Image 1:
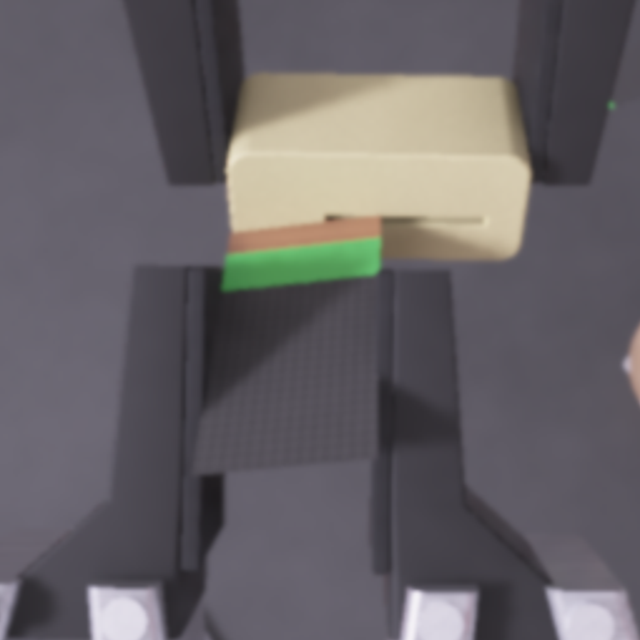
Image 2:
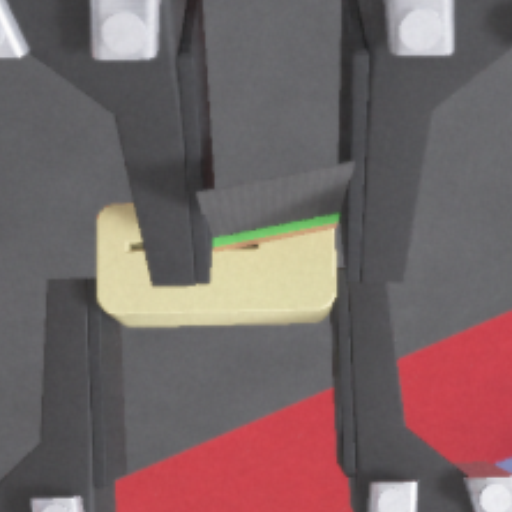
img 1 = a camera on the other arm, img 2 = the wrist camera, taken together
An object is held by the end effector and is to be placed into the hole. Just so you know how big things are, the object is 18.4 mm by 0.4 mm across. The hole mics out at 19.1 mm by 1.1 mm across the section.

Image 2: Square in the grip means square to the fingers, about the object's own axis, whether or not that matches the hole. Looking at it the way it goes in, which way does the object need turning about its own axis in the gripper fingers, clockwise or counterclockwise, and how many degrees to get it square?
11° clockwise

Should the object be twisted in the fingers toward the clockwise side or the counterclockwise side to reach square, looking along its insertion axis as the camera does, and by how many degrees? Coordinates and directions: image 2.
the clockwise side, 11 degrees

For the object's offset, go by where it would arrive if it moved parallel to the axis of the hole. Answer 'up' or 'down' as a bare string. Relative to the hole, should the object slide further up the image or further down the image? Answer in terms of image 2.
down

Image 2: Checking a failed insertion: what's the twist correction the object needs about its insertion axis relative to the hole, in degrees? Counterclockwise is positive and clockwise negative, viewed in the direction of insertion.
-11°

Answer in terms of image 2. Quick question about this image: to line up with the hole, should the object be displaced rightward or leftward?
It should be displaced leftward.

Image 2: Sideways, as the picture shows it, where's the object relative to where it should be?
Too far right
